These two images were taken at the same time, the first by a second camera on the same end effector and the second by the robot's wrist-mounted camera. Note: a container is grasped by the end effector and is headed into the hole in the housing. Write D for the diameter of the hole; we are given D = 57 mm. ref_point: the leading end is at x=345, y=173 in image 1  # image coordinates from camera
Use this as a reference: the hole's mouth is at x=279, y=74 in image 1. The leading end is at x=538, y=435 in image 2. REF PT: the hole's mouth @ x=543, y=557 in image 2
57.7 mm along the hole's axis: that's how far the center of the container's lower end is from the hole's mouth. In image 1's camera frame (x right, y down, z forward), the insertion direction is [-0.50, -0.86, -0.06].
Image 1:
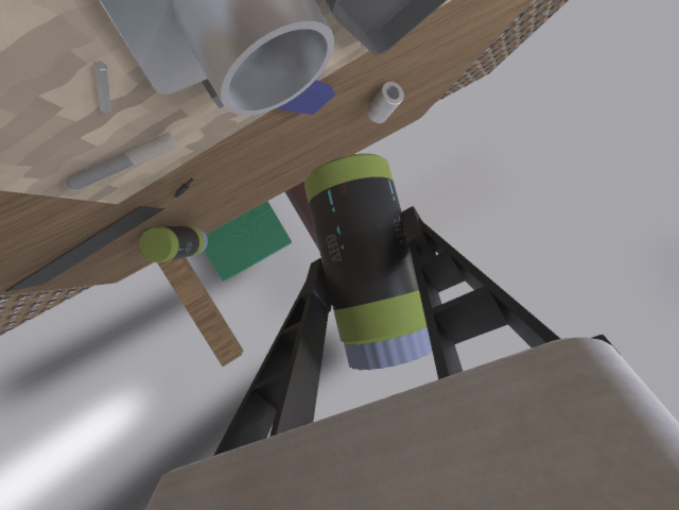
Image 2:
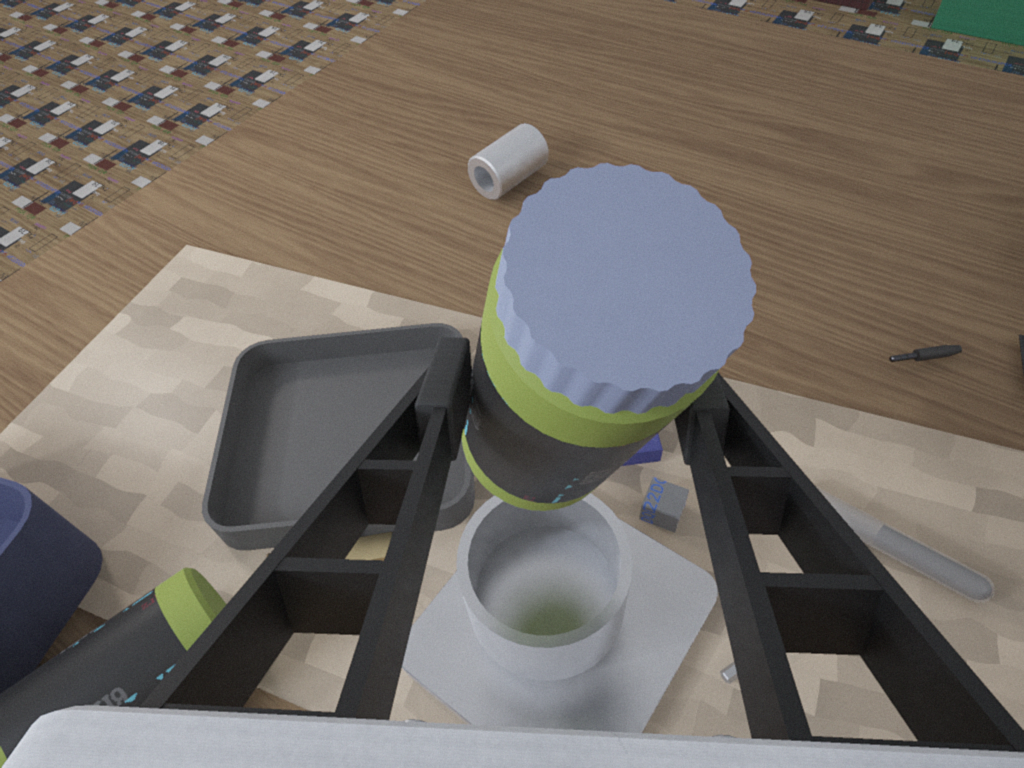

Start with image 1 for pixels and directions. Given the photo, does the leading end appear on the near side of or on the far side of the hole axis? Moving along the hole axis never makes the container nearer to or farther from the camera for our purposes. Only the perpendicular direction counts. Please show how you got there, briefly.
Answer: Image 1: leading end at x=345, y=173, hole at x=279, y=74
Image 2: leading end at x=538, y=435, hole at x=543, y=557
Let g be the gap along the axis, d the offset away from image 1's camera, and s the offset to the right in image 1
s ≈ 4.6 mm
In image 1 it looks 58.7 mm out along the axis: 0.89 g + 0.45 d - 0.01 s = 58.7
In image 2 it looks 38.1 mm out along the axis: 0.4 g + 0.87 d + 0.28 s = 38.1
Solving: g = 58.1 mm, d = 15.6 mm
Final answer: far side
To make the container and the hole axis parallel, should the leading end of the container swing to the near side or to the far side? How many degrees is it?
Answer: near side, 13°
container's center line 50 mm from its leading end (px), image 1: x=366, y=257
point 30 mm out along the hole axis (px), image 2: x=541, y=521
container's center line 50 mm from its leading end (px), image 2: x=570, y=378
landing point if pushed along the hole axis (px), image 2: x=542, y=517
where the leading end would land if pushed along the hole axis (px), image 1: x=293, y=82
